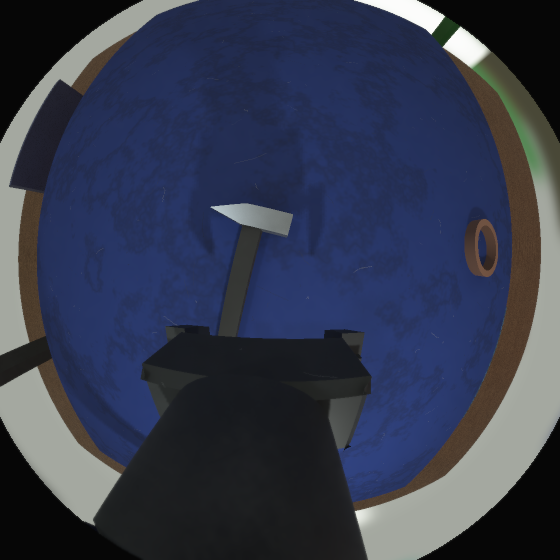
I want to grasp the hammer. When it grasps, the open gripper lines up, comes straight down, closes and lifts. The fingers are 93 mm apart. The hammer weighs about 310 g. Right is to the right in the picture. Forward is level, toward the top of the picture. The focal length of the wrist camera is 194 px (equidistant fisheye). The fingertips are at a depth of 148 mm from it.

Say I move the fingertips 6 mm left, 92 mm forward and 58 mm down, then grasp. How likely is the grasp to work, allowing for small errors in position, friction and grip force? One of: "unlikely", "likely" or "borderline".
borderline

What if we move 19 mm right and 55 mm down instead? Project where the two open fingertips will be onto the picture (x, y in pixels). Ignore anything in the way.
(244, 314) and (330, 315)

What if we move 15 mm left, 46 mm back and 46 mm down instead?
(215, 353) and (298, 357)

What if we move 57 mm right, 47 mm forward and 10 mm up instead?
(278, 275) and (397, 278)

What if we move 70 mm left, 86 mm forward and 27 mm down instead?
(154, 235) and (241, 230)
